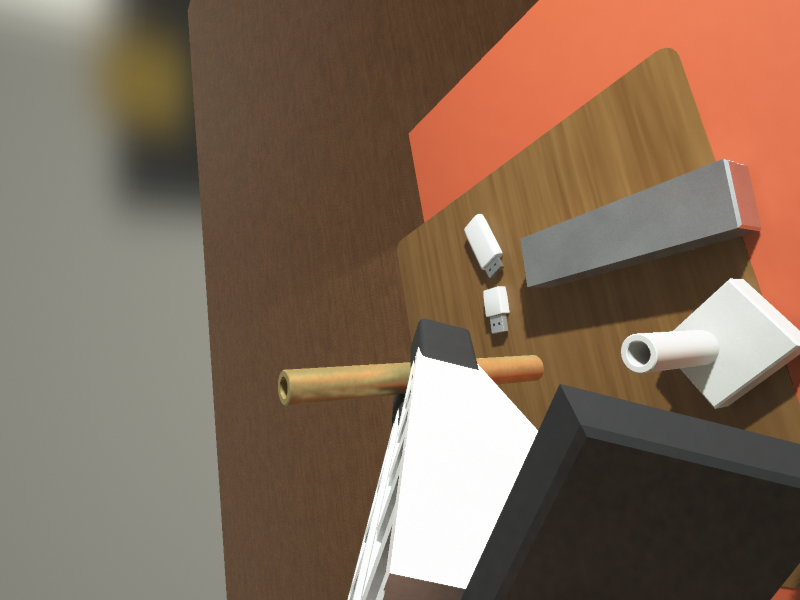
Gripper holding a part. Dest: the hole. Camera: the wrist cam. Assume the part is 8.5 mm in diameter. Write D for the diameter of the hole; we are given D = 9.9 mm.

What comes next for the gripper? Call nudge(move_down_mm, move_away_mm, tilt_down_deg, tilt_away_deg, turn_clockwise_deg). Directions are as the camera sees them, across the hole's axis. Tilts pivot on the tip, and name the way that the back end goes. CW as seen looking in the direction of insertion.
nudge(-1.4, 1.9, 1, 1, 0)

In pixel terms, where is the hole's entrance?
[638, 353]

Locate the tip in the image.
[533, 367]

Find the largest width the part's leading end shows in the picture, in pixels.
26 px

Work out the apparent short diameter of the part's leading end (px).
19 px

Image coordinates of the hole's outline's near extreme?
[649, 352]

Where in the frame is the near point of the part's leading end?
[543, 366]

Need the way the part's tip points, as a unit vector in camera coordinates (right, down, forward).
[0.84, 0.02, 0.55]

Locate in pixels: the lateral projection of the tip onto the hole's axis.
[528, 364]

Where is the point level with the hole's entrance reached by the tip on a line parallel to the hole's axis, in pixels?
[643, 356]
